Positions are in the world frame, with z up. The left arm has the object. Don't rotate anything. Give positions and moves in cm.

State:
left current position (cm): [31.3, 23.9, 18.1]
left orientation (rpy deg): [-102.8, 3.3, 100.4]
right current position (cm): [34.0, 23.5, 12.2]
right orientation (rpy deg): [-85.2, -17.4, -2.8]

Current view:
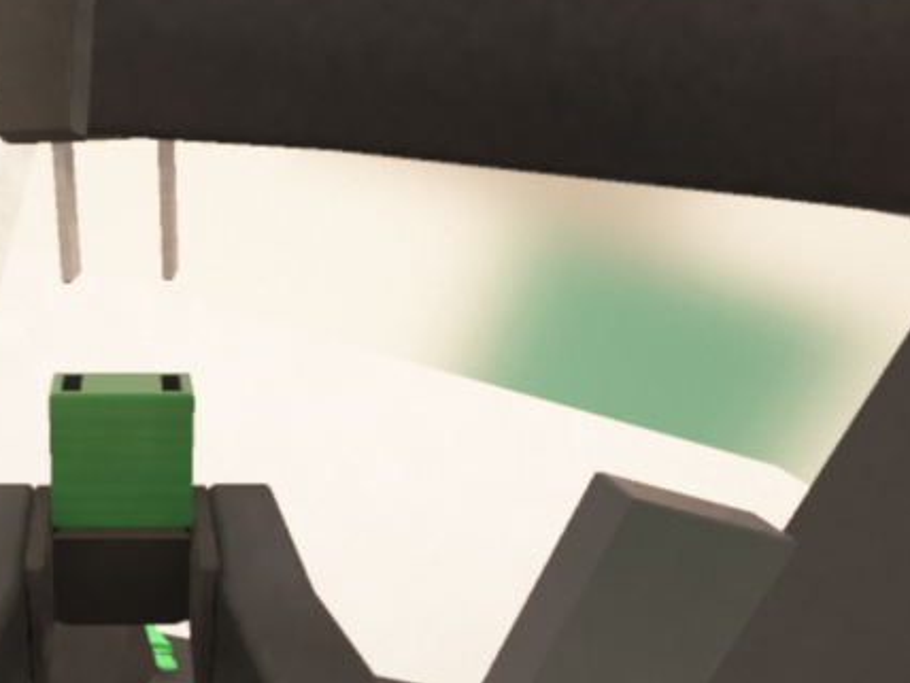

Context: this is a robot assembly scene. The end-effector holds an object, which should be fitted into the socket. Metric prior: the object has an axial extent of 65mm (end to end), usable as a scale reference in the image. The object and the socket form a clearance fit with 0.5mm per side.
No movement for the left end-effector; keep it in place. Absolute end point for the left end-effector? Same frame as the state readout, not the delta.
[31.3, 23.9, 18.1]
